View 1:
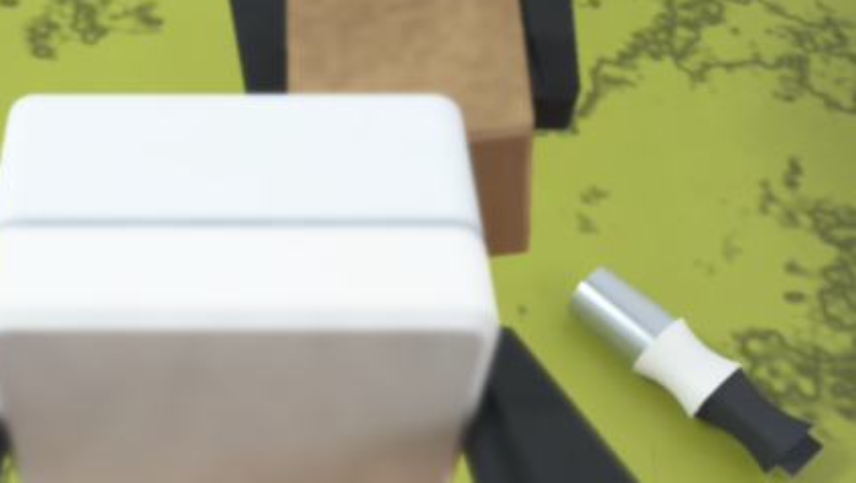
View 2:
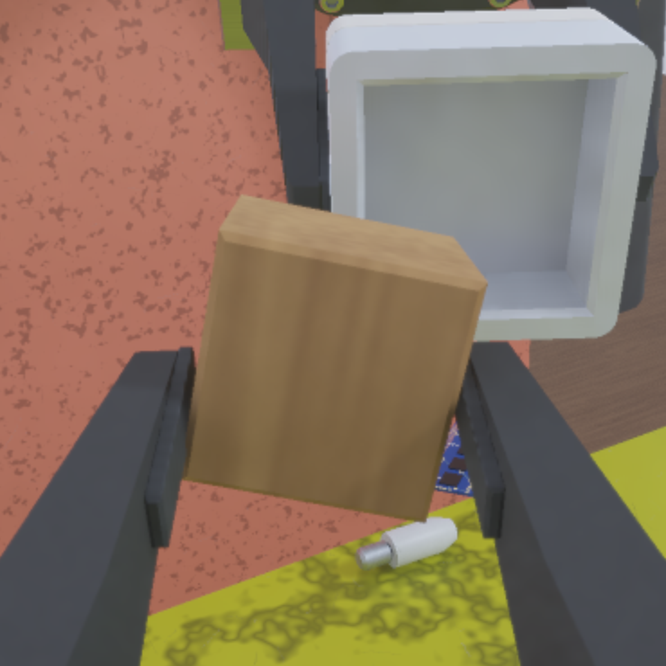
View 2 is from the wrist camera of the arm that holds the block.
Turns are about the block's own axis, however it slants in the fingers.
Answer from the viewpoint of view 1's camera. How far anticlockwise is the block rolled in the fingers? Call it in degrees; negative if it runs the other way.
13

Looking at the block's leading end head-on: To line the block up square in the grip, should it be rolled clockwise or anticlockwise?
Clockwise

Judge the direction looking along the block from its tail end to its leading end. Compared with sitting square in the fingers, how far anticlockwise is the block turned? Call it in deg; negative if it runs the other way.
-13
